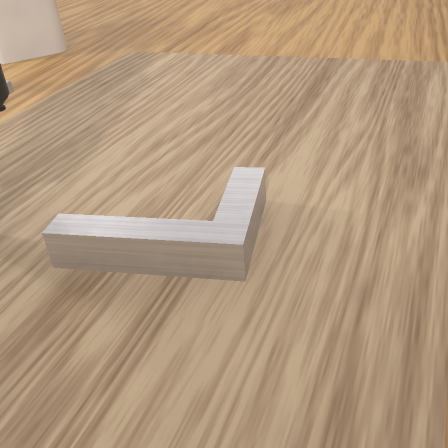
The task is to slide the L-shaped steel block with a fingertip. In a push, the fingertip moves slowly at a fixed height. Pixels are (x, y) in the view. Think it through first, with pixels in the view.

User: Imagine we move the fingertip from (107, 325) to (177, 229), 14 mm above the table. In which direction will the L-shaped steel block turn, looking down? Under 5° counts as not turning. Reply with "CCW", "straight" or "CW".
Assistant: Center of mass: (183, 232)
The line of the push goes through the center of mass.
That leaves almost no lever to turn it.
Answer: straight
